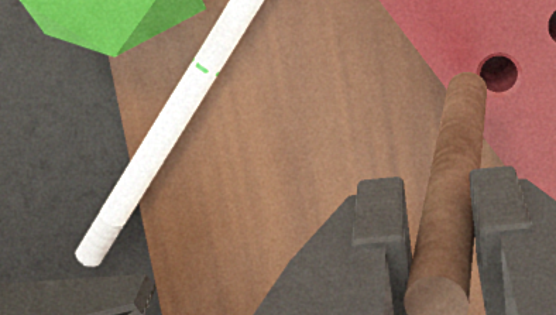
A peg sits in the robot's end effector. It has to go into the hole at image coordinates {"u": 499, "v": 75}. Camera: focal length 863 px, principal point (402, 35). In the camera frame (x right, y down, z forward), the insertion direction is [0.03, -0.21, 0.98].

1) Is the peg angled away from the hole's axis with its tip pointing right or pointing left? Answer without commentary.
Right
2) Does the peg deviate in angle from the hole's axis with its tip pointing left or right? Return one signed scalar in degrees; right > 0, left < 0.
6
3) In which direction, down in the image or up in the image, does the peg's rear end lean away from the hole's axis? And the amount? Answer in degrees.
Down, 6°
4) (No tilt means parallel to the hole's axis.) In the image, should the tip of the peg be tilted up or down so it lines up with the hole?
down
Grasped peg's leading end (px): (467, 90)
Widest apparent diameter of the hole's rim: 38 px
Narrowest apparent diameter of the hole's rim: 37 px
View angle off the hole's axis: 15°
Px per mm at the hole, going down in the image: 4.7
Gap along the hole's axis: 12.1 mm
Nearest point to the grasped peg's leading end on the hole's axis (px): (504, 91)
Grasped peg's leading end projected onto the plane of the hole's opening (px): (464, 74)
